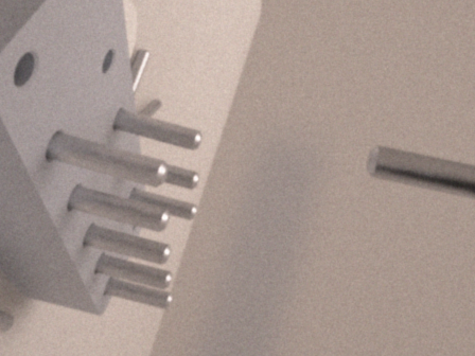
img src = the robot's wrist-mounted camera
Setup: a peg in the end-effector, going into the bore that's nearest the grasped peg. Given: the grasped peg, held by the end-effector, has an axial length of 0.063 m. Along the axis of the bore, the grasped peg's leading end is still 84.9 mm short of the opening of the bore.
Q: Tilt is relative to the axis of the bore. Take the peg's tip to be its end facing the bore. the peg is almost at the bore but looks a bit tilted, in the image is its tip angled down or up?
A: its tip is angled down.
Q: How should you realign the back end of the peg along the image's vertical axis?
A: Tilt it down
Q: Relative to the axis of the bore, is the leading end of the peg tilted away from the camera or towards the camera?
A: away
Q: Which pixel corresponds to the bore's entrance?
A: (26, 70)
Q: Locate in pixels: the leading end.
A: (369, 159)
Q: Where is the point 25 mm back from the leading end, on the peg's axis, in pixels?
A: (467, 180)
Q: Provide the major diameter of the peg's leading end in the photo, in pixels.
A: 21 px
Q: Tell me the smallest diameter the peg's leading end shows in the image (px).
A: 3 px
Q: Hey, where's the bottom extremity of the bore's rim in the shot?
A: (20, 87)
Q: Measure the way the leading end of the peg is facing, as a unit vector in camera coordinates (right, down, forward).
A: [-0.98, -0.21, 0.01]
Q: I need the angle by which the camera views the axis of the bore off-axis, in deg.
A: 63°
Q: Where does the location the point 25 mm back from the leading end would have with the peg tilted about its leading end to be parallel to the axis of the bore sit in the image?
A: (463, 186)
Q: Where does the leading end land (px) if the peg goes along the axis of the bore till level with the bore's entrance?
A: (28, 64)
